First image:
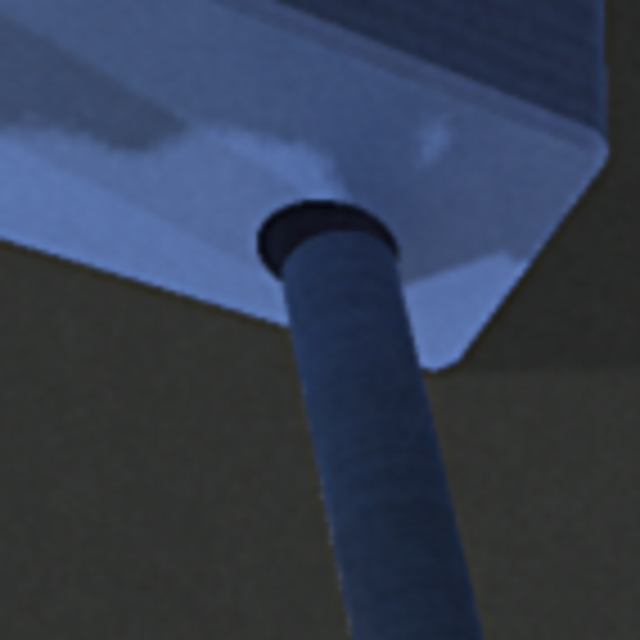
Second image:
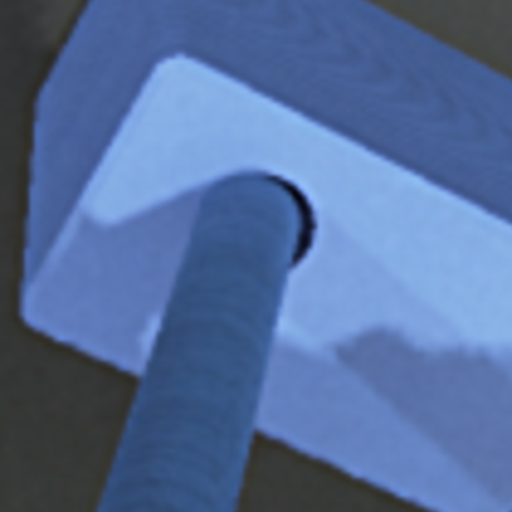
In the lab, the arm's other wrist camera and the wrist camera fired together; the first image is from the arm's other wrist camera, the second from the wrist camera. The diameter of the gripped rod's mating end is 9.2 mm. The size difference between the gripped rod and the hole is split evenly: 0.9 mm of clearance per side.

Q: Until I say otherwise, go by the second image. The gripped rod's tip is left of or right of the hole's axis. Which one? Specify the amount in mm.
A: 0.4 mm left
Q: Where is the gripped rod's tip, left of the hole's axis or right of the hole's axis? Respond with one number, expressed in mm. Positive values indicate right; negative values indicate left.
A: -0.4
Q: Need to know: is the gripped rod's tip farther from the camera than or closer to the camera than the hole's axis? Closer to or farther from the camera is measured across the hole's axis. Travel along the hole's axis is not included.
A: closer
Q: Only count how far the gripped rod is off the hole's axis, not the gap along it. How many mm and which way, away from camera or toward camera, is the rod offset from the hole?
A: 1.6 mm toward the camera.
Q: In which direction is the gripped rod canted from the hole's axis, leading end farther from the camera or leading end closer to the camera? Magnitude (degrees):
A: 0°
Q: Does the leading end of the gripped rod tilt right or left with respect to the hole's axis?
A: right
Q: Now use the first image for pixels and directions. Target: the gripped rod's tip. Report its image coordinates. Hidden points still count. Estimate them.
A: (339, 275)
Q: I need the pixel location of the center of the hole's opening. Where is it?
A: (327, 251)
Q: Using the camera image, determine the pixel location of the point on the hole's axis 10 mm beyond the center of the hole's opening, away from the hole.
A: (323, 360)
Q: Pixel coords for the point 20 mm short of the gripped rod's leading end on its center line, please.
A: (385, 487)
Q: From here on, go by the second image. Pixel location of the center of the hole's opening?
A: (254, 229)
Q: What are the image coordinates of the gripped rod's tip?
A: (248, 220)
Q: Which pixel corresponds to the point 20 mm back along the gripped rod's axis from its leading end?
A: (215, 338)
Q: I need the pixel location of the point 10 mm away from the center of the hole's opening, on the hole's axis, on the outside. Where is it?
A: (263, 282)
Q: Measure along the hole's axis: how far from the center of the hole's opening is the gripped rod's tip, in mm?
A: 1.1 mm
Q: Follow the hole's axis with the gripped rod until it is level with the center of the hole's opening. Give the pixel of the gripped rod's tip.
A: (247, 214)
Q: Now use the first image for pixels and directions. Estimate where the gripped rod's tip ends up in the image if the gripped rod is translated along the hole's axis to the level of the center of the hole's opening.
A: (339, 264)
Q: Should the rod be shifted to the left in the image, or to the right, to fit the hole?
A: It should be shifted to the left.
